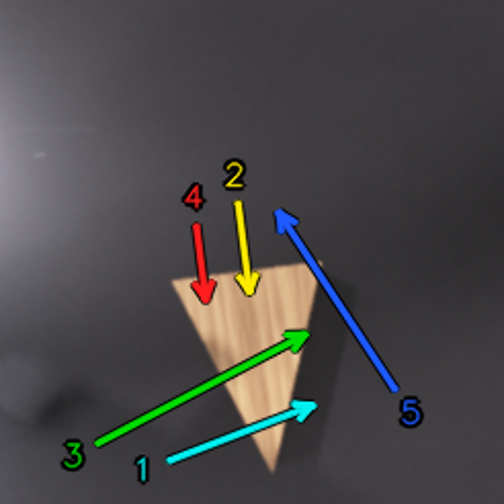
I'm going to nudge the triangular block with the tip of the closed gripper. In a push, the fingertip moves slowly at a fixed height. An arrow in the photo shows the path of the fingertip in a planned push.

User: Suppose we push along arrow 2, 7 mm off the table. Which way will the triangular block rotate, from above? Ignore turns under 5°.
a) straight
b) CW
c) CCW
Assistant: a
